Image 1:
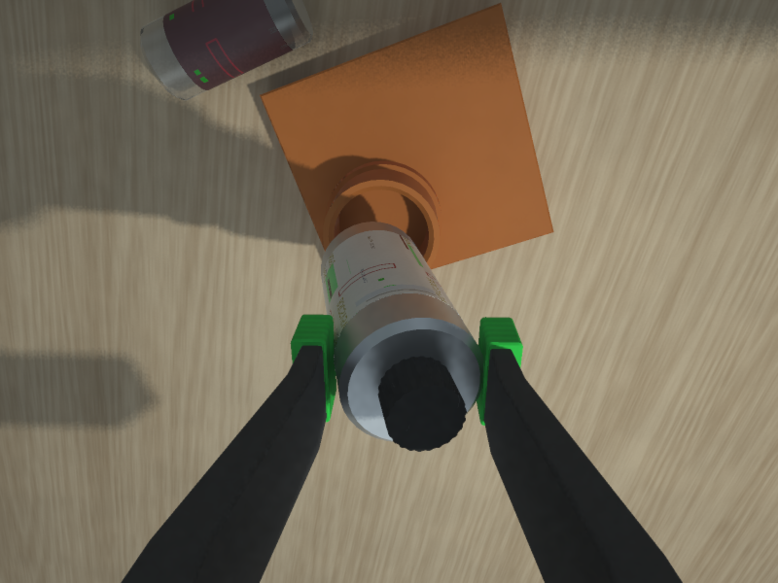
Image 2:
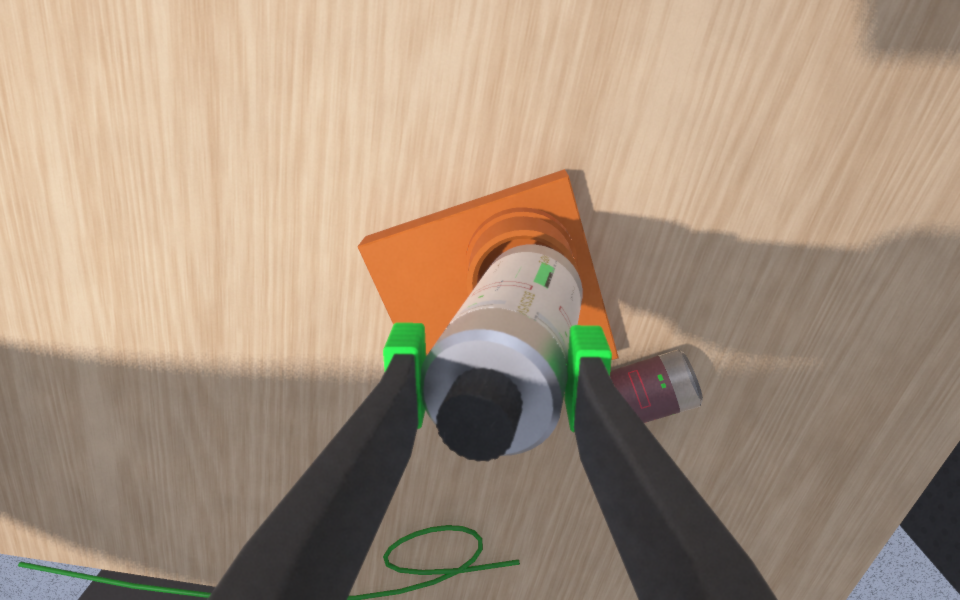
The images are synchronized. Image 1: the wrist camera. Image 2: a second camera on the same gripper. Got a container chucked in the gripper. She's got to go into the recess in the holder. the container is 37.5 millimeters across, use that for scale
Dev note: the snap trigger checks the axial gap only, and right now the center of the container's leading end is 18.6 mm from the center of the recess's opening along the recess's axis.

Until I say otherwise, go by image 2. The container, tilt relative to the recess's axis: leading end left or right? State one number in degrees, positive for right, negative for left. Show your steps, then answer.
Leading end at (533, 290)
50 mm back along its center line: (507, 350)
If it were straight, that would be at (543, 356)
The difference has a component of 34.6 px left
At about 3.38 px/mm, that's 34.6 / 3.38 = 10.2 mm
Its rear end leans asin(10.2 / 50) = 12° that way, so its leading end points right
Final answer: 12

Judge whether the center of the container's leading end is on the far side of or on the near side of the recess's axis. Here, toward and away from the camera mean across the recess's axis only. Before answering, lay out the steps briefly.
Image 2: leading end at (533, 290), recess at (522, 284)
Image 1: leading end at (370, 267), recess at (381, 238)
Let g be the gap along the axis, d the offset away from image 2's camera, and s the offset to the right in image 2
s ≈ 3.9 mm
In image 2 it looks 2.6 mm out along the axis: 0.39 g + 0.92 d - 0.02 s = 2.6
In image 1 it looks 11.5 mm out along the axis: 0.32 g - 0.9 d + 0.28 s = 11.5
Solving: g = 18.6 mm, d = -5.0 mm
Final answer: near side

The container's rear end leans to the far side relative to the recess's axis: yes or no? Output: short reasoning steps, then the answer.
Leading end at (533, 290)
50 mm back along its center line: (507, 350)
If it were straight, that would be at (543, 356)
The difference has a component of 8.1 px to the near side
At about 2.93 px/mm, that's 8.1 / 2.93 = 2.8 mm
Its rear end leans asin(2.8 / 50) = 3° that way, so its leading end points to the far side
Final answer: no
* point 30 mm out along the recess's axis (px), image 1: (376, 265)
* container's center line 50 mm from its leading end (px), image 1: (395, 334)
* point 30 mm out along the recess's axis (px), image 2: (526, 315)
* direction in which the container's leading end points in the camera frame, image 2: [0.25, -0.38, 0.89]
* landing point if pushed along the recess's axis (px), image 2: (530, 272)
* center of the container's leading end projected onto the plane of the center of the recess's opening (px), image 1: (373, 250)

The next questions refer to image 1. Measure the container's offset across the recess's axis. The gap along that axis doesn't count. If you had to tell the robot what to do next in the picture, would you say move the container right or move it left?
I'd say move it right.

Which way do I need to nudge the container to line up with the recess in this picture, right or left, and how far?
Right, 2.1 mm
